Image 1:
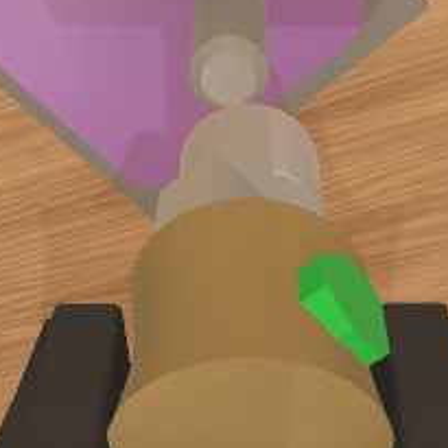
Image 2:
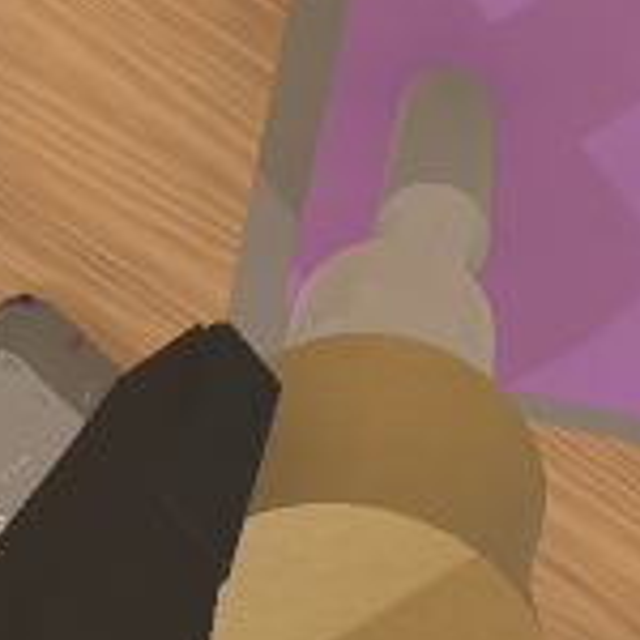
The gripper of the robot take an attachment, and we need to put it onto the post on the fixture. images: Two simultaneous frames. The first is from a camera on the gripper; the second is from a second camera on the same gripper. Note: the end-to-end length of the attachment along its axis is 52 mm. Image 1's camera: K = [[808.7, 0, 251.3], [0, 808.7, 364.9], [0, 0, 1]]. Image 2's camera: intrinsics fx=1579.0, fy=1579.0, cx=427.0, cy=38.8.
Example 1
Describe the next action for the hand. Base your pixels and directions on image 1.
Move the attachment 3 mm to the left and 1 mm away from the viewer. Then slide it straight on.
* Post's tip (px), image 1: (228, 79)
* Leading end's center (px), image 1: (249, 165)
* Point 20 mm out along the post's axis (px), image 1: (226, 143)
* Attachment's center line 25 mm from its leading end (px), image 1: (249, 278)
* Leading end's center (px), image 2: (393, 331)
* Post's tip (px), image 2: (430, 244)
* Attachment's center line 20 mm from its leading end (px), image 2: (377, 438)
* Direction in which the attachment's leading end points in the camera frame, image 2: [0.05, -0.27, 0.96]
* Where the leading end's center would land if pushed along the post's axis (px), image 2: (409, 224)
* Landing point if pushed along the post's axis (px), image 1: (248, 76)
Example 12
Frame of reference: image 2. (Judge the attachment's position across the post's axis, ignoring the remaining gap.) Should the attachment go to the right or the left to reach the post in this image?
The right
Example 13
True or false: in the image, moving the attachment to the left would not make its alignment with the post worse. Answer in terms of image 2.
False
